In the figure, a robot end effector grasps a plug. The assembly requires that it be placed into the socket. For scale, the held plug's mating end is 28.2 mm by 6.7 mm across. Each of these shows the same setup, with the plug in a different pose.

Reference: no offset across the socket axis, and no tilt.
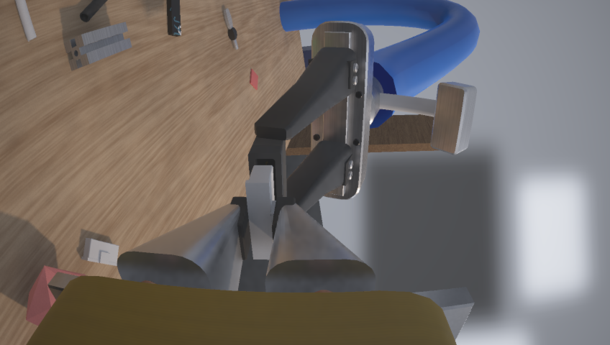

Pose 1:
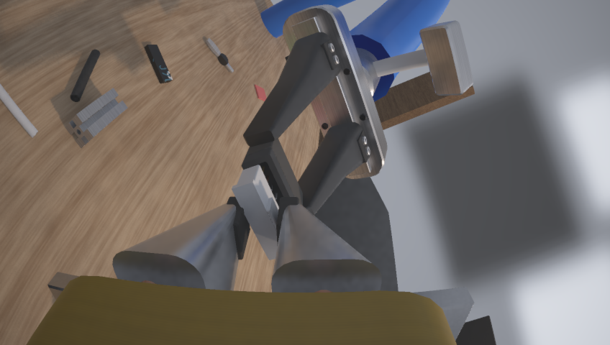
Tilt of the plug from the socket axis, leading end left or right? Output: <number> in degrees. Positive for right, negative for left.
0
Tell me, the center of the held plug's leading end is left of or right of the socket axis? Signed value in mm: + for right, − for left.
-2
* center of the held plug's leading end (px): (266, 200)
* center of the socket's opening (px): (273, 196)
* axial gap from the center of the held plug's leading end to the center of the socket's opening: 8 mm

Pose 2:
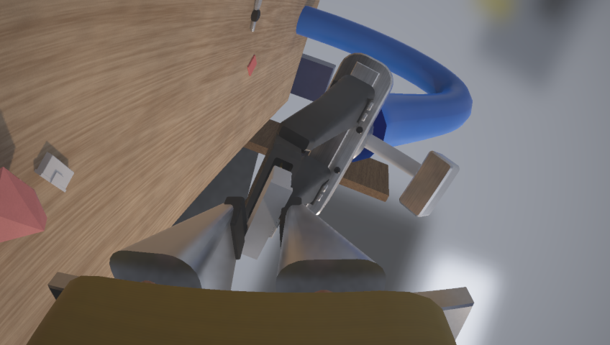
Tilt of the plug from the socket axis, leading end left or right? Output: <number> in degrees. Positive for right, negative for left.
0
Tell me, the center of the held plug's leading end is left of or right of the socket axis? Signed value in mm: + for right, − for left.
0
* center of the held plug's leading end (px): (267, 201)
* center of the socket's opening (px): (269, 192)
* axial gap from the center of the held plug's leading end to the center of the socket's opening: 7 mm

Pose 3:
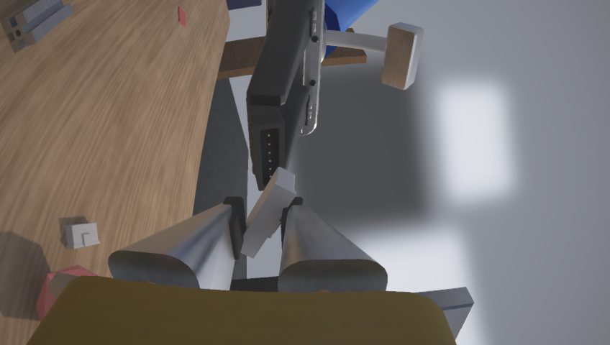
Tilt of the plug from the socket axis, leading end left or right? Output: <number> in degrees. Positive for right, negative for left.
13
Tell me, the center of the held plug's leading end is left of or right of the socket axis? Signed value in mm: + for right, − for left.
-5
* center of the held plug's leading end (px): (268, 200)
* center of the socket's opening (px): (270, 159)
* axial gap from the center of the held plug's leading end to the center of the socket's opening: 20 mm

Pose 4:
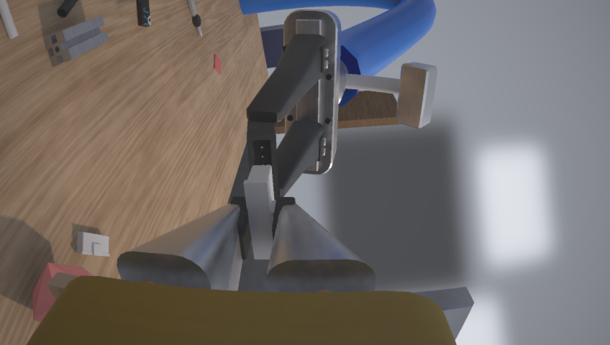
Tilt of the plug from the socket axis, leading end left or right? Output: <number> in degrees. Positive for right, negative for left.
8
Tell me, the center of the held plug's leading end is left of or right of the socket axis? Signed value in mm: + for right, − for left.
0
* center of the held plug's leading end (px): (265, 200)
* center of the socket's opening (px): (263, 171)
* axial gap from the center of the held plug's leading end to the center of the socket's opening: 22 mm

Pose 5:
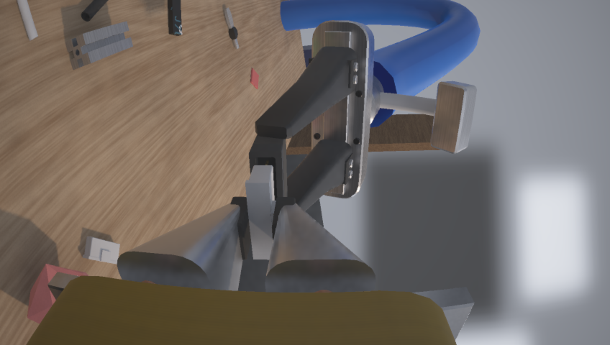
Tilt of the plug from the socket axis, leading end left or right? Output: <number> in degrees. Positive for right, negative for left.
0
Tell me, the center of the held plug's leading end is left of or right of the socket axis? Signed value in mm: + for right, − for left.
0
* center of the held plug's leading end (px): (265, 200)
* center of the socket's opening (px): (267, 192)
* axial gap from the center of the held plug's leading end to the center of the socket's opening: 6 mm

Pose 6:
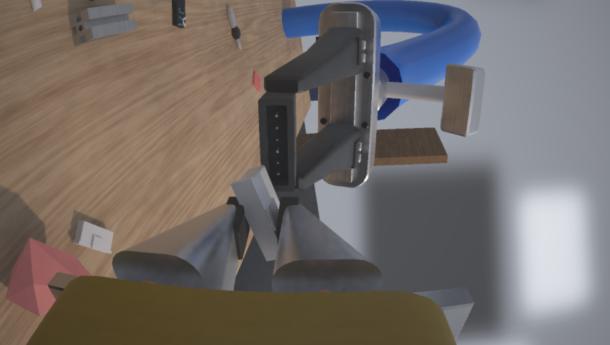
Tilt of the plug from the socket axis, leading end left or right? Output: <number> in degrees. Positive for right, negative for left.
8
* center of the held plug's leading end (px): (270, 202)
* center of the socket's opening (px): (277, 147)
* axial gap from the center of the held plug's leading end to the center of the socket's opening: 2 mm

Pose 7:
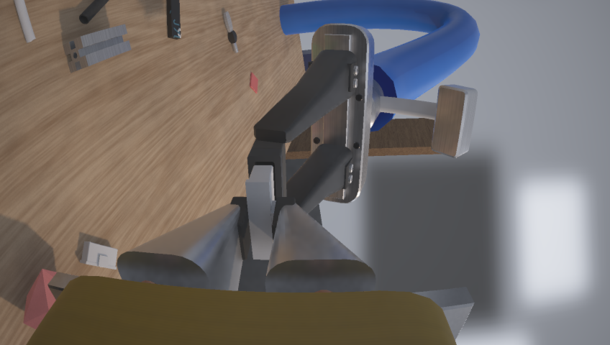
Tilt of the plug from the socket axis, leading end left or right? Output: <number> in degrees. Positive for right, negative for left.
0
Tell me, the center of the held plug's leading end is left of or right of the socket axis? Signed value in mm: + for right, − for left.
0
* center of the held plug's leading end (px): (265, 201)
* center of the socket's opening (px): (266, 198)
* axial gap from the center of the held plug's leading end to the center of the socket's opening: 3 mm
